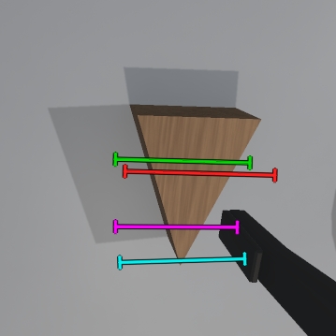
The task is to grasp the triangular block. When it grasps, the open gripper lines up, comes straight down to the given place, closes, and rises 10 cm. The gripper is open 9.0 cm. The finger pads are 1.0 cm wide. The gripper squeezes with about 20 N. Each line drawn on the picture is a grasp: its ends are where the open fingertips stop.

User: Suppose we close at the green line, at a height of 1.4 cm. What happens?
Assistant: It's held firmly, and lifts cleanly.
